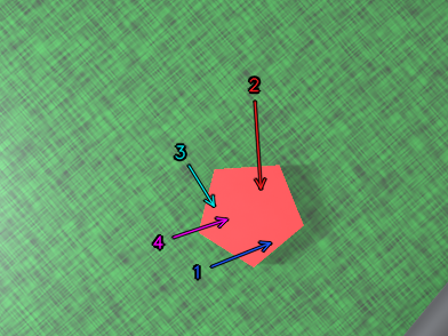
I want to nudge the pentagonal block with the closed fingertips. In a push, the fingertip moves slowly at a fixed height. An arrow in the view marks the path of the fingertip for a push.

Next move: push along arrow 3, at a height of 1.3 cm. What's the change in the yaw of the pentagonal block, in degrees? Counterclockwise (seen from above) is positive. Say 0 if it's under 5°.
17

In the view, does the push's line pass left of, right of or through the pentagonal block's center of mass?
Left of it

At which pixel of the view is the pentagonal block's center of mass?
(249, 211)

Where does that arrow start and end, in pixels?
From (188, 165) to (213, 205)
